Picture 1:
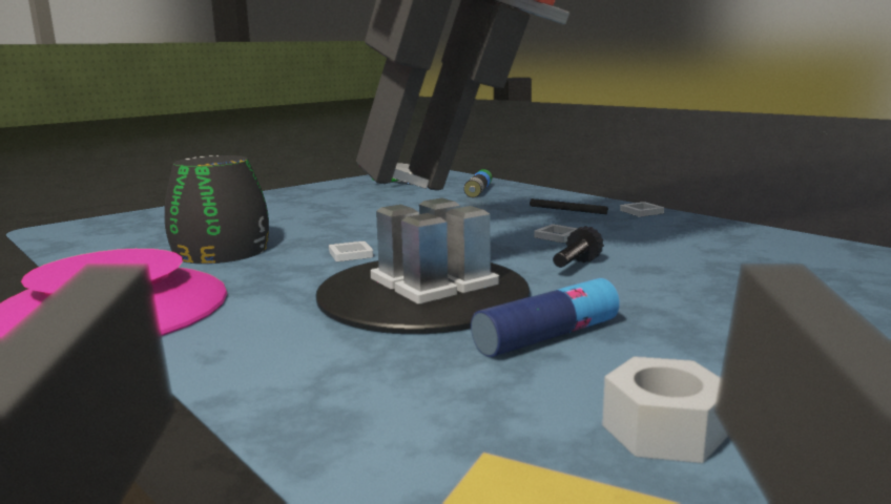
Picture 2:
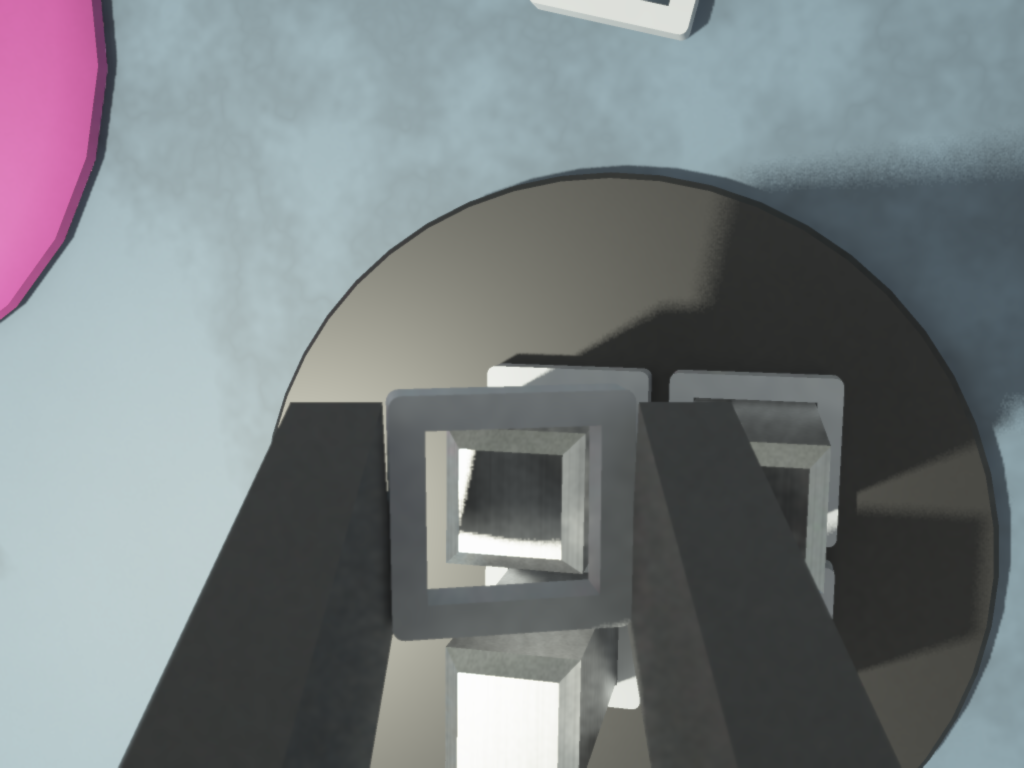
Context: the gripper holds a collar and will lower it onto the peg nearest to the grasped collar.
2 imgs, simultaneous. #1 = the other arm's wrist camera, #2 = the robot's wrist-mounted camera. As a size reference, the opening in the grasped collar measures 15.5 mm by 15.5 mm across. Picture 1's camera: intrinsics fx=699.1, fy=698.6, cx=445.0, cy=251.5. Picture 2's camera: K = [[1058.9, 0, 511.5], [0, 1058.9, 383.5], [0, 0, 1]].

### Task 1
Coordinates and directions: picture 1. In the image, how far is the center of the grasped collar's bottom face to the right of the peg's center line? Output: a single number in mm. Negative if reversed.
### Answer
0.8

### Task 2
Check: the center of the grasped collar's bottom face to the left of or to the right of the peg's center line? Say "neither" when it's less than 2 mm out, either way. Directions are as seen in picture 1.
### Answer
neither

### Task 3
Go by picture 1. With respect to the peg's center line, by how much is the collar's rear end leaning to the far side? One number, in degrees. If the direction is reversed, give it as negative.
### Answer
11

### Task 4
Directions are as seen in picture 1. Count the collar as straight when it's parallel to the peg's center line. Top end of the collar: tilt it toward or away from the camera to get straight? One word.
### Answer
toward

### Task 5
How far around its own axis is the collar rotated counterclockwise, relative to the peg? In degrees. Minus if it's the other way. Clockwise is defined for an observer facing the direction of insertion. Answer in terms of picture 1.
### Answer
1

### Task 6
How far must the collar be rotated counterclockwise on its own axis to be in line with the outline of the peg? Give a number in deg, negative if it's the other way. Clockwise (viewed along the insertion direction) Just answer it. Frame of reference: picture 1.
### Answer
-1

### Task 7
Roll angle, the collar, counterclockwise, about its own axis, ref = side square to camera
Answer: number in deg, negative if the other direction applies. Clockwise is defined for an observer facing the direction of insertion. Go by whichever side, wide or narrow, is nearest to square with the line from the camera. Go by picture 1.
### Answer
32

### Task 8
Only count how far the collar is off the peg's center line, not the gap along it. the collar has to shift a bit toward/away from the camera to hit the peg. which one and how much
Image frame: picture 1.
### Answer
toward, 4.2 mm

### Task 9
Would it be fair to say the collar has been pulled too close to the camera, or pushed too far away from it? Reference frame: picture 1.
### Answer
pushed

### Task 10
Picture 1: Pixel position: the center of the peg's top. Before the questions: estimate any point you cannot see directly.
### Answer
[397, 207]

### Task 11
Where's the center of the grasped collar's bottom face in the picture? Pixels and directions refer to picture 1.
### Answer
[397, 179]

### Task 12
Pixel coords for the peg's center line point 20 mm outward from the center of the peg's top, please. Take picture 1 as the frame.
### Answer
[395, 166]

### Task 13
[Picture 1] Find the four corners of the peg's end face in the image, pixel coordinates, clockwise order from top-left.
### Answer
[381, 207], [401, 204], [412, 208], [392, 211]

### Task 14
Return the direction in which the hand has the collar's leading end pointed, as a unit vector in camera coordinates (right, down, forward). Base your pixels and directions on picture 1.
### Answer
[-0.32, 0.95, 0.07]

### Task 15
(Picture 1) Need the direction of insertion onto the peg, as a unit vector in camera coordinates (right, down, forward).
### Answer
[0.02, 0.96, 0.28]

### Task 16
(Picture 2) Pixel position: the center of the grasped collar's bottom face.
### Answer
[506, 502]

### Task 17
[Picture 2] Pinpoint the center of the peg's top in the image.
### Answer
[509, 504]

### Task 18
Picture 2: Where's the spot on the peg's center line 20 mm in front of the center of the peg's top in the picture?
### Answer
[456, 556]

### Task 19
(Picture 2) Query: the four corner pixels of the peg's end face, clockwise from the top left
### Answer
[459, 449], [562, 455], [560, 559], [458, 551]

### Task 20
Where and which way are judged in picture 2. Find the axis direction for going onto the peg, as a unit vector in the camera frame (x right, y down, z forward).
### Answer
[0.23, -0.12, 0.97]

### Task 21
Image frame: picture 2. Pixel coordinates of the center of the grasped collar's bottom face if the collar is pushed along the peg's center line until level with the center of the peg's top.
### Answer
[535, 474]

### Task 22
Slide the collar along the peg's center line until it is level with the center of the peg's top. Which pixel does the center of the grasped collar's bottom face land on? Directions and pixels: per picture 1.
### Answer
[398, 205]

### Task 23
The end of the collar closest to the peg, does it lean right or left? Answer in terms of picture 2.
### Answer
It leans left.

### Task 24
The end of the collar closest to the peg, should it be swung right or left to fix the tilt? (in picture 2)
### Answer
It should be swung right.
